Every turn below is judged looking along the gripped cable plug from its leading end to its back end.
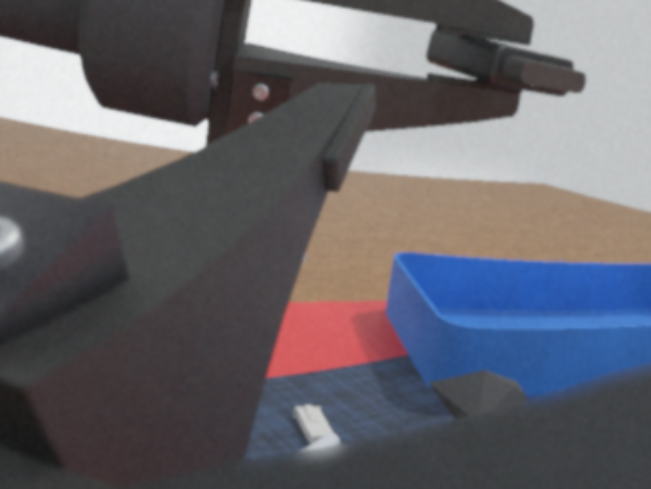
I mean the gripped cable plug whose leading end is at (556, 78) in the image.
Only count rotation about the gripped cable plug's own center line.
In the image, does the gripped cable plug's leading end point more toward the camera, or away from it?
toward
